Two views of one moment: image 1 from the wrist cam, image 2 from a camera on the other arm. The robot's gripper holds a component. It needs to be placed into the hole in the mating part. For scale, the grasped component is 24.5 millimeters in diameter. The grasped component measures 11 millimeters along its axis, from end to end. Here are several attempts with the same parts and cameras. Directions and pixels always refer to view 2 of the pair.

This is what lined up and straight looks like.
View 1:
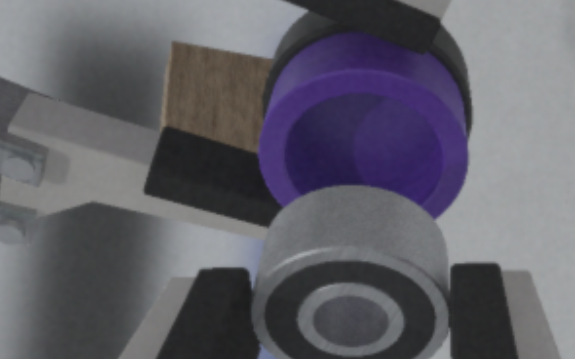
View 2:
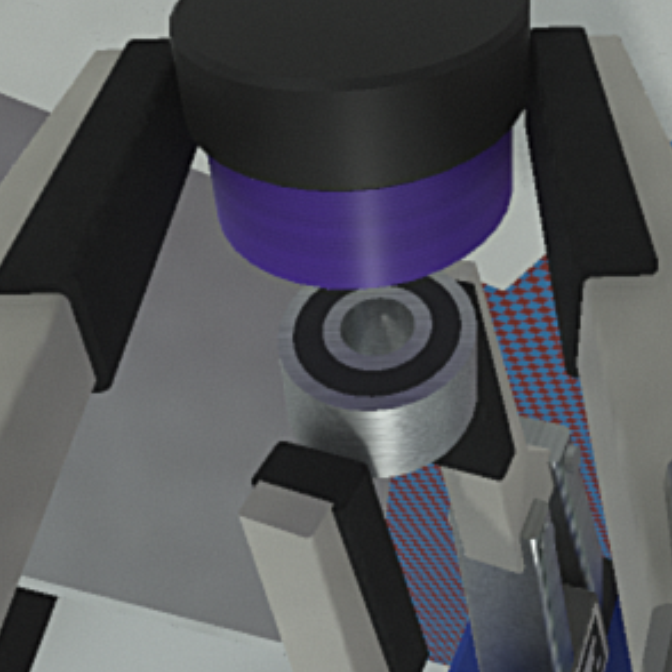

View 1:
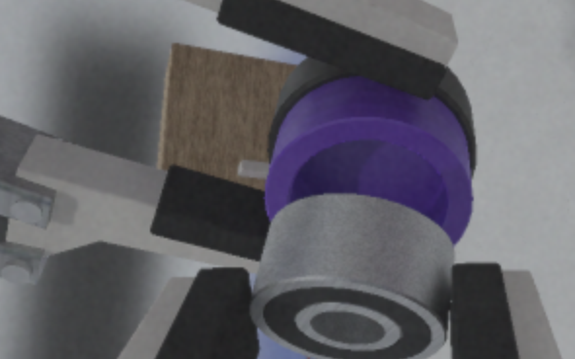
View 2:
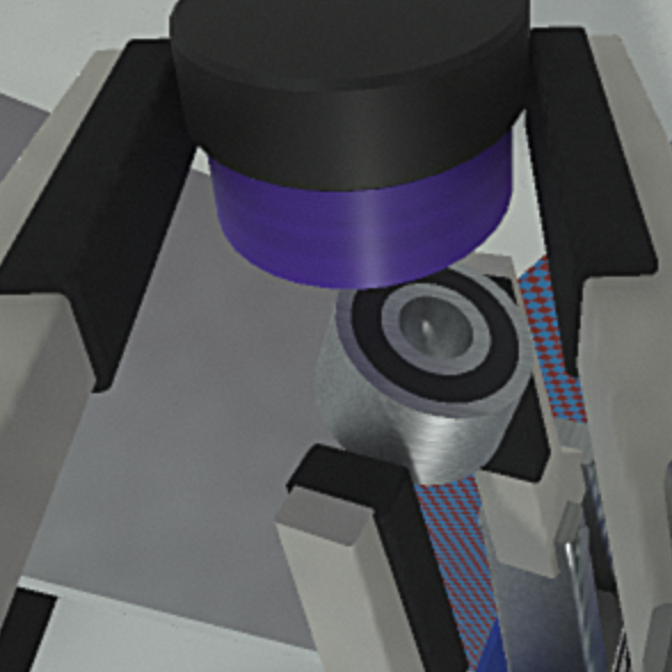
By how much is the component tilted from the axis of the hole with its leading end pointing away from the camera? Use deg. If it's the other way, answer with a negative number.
-1.6

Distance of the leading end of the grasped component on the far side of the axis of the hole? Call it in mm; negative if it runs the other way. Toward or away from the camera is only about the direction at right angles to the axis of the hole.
-3.7

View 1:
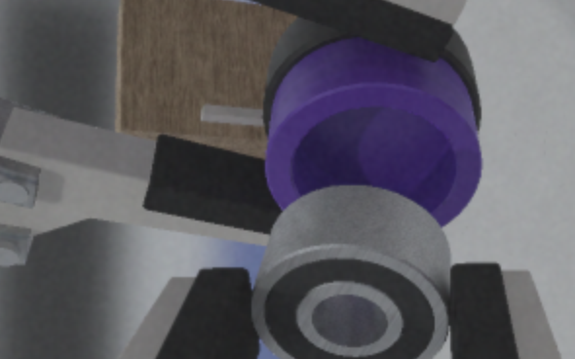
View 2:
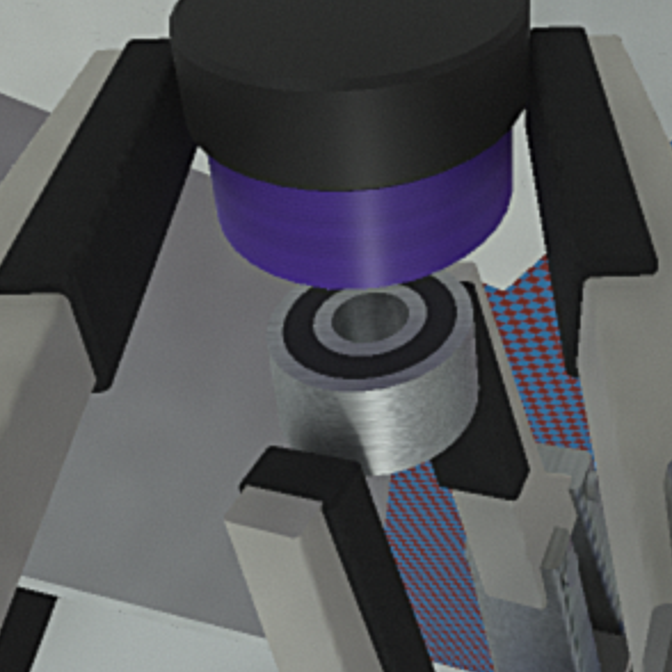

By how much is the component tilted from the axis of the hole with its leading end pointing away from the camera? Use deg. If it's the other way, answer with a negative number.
8.7

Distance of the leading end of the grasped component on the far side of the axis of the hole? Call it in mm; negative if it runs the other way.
-2.4

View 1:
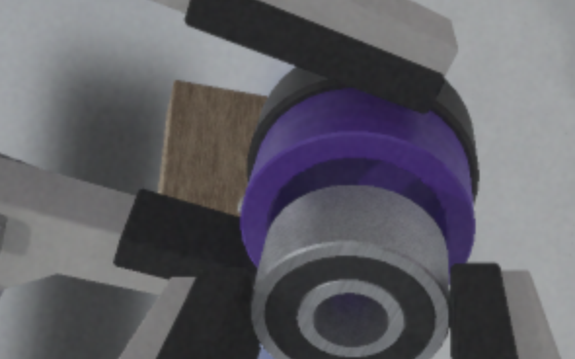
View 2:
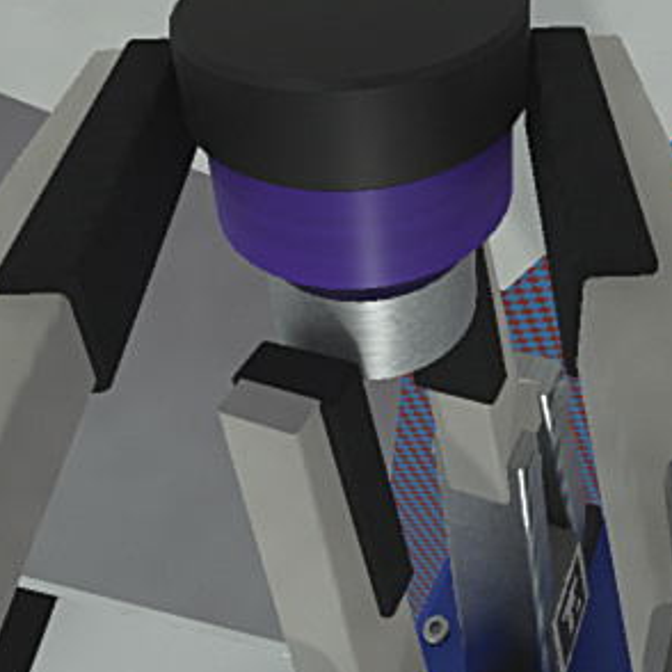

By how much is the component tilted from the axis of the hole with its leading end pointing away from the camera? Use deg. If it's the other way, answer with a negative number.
0.0

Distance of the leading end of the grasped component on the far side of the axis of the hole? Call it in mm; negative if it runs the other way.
0.0

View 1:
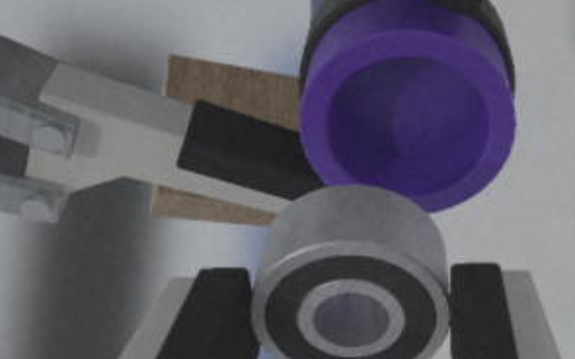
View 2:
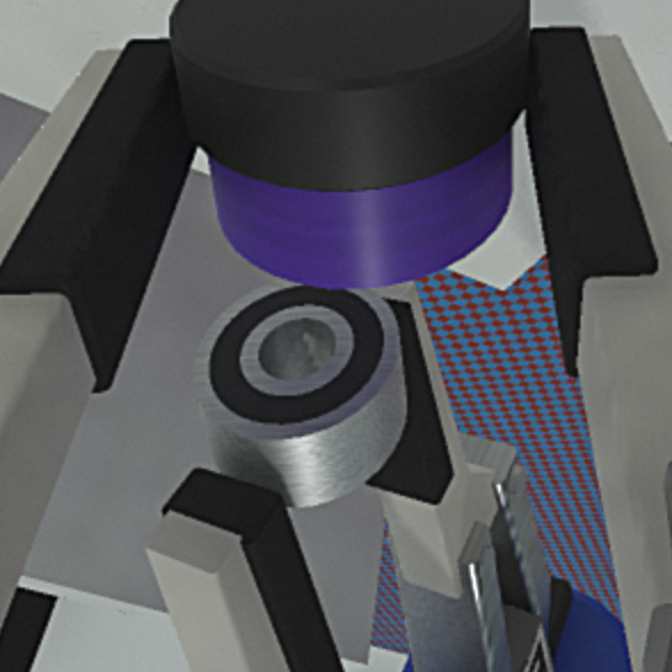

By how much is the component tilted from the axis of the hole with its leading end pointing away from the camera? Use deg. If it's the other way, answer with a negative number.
0.5

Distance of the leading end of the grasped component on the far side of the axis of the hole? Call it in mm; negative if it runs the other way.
-2.0
